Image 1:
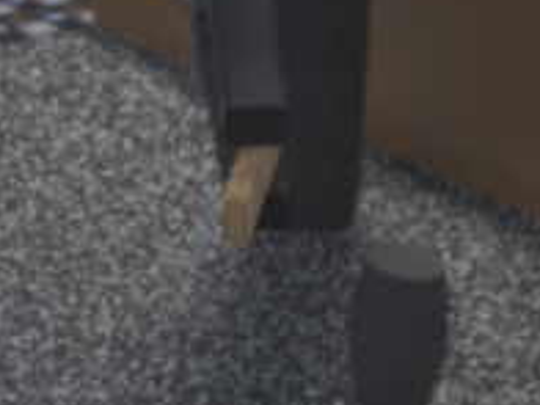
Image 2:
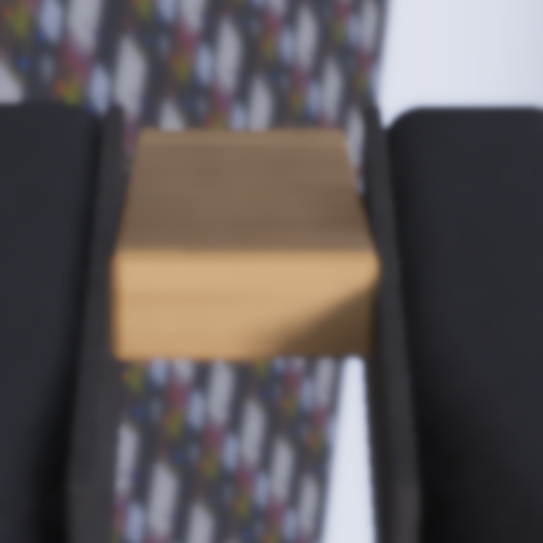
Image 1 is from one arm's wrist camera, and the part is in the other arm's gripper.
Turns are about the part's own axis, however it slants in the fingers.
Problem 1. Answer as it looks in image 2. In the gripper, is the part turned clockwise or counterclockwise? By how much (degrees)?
0°

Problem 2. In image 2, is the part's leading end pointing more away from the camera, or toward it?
away
